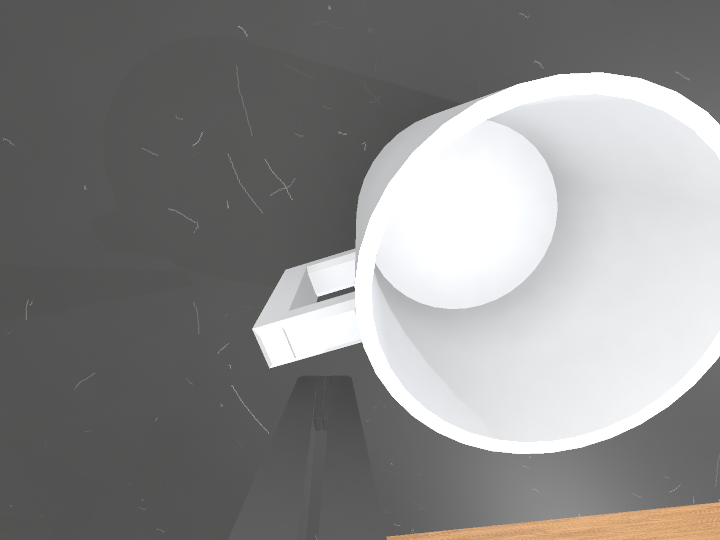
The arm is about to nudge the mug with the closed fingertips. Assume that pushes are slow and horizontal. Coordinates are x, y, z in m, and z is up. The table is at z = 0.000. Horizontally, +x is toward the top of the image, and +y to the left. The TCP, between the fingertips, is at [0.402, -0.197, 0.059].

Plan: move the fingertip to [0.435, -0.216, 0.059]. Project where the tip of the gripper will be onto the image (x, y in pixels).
[391, 275]

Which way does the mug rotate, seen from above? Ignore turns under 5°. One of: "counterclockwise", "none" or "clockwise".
clockwise

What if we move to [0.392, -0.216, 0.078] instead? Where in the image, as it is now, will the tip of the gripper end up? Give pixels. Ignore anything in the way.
[394, 456]

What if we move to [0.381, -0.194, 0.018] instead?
[326, 368]
